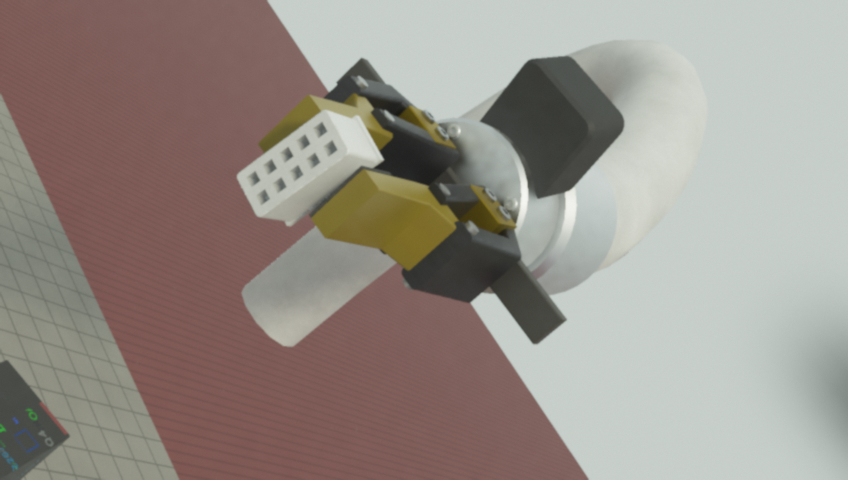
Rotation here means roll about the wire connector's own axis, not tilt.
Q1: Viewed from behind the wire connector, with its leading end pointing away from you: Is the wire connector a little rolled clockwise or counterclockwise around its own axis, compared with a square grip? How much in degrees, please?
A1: Counterclockwise, 8°

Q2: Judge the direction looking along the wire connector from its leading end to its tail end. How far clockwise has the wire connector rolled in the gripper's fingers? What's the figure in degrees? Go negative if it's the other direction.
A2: 8

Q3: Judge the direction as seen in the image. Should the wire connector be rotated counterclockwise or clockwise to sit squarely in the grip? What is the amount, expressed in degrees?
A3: Counterclockwise, 8°
